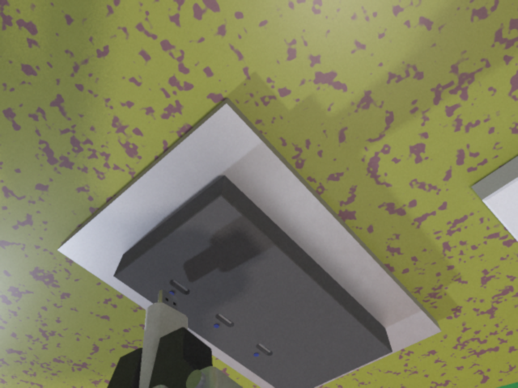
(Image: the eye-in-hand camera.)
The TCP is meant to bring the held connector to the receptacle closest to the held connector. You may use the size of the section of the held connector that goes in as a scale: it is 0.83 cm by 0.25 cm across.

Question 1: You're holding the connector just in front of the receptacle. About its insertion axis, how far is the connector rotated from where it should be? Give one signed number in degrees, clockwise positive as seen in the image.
+6°
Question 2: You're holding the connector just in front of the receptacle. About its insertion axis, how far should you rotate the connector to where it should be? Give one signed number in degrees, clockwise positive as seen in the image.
-6°
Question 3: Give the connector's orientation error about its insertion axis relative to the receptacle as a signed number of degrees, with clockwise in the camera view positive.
6°
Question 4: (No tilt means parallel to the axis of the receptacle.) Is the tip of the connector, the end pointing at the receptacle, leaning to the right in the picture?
No
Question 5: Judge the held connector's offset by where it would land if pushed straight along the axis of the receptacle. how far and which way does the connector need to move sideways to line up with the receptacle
3.1 mm right
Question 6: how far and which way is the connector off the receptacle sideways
3.1 mm left
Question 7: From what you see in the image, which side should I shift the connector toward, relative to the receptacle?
The right
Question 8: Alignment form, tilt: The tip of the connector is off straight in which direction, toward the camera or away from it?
The tip is off straight by 7° toward the camera.
